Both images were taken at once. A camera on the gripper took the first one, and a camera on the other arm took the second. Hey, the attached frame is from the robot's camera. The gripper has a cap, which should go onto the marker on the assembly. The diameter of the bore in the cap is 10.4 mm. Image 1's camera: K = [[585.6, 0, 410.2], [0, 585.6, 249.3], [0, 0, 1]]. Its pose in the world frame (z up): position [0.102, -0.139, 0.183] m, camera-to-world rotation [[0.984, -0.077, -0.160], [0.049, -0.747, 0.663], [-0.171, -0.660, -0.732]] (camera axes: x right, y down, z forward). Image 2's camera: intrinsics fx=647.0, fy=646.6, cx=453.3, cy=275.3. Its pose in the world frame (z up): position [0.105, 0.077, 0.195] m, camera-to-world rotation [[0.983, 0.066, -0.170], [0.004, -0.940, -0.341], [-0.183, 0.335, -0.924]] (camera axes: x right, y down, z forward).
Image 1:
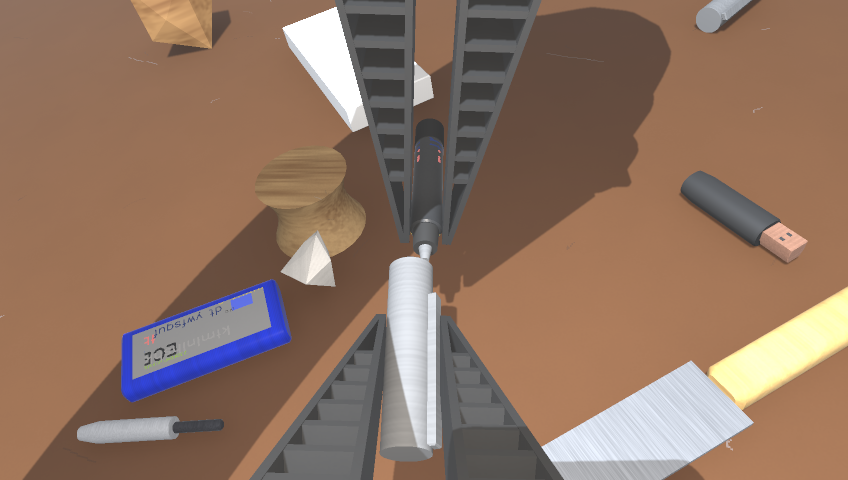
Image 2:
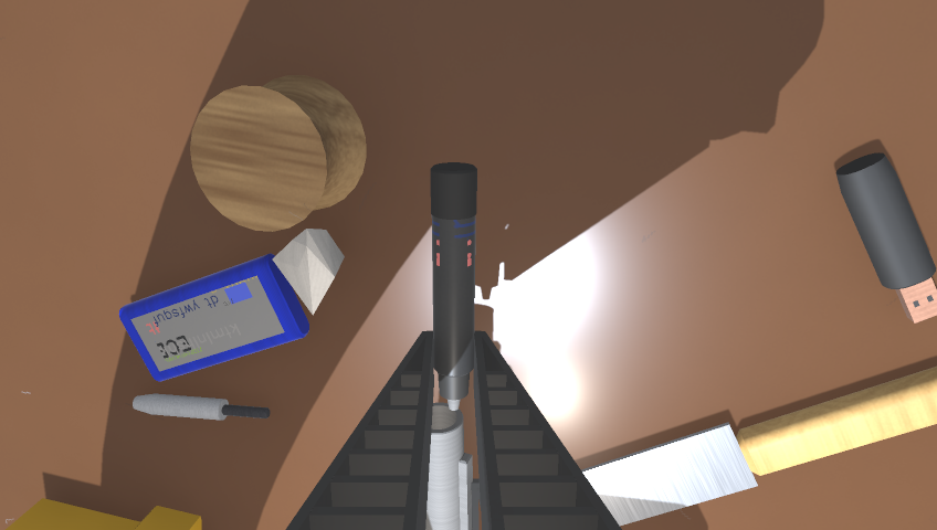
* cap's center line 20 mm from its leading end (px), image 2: (440, 472)
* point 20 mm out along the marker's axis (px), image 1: (422, 312)

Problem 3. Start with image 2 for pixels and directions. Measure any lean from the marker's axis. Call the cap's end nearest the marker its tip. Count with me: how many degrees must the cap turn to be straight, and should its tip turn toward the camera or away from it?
5.2 degrees, away from the camera.

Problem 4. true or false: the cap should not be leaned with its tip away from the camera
false
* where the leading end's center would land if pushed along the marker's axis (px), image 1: (411, 260)
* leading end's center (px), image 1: (411, 268)
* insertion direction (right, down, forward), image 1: [0.05, -0.76, 0.65]
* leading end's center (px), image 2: (438, 417)
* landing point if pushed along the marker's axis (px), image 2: (438, 407)

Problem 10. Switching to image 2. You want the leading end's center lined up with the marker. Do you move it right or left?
right

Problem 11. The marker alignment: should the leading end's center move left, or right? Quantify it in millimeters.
4.2 mm right
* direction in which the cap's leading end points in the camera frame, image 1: [0.02, -0.82, 0.57]
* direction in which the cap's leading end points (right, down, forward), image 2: [-0.02, -0.90, -0.44]
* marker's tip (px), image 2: (453, 407)
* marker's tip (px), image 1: (424, 260)
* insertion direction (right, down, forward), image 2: [0.00, -0.93, -0.36]
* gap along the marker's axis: 3.2 mm
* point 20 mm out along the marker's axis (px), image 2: (453, 468)

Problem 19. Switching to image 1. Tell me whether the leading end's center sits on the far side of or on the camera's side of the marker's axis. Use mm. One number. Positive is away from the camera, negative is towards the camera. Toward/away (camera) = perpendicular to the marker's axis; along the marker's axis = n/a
0.4
